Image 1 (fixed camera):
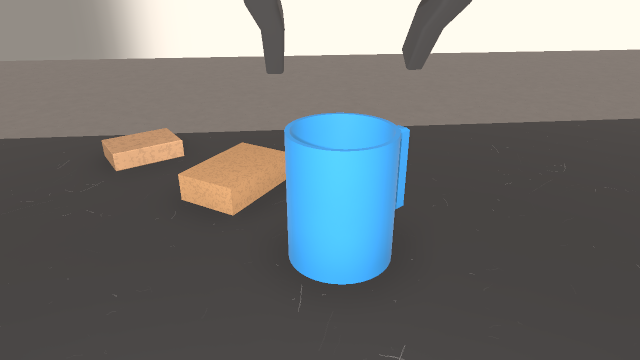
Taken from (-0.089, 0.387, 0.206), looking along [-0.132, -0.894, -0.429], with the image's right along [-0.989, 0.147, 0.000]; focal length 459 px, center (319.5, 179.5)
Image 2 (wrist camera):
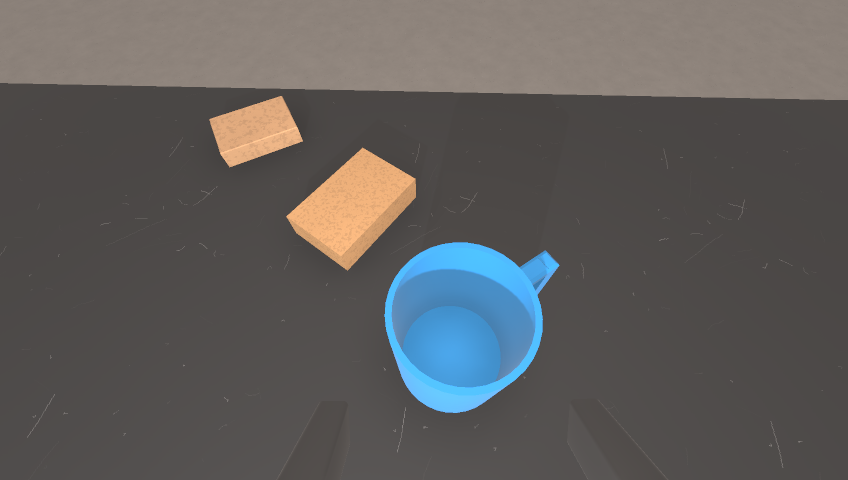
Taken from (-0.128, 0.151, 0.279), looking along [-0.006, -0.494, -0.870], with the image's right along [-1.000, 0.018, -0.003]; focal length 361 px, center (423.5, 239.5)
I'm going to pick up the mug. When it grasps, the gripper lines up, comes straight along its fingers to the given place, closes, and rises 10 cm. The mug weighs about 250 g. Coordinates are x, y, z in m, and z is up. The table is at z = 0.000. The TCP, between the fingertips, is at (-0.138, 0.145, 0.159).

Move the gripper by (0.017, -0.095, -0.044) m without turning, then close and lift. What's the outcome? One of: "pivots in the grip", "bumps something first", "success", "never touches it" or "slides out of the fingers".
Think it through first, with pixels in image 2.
Open fingertips: (346, 228) and (468, 227)
Their height above the table: 0.115 m
Way in: clear.
Between the pads: nothing. They close 0.016 m to the side of it.
Answer: never touches it

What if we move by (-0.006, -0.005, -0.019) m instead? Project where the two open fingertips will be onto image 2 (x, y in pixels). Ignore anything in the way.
(376, 411) and (563, 410)

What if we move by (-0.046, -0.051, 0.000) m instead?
(486, 267) and (664, 265)
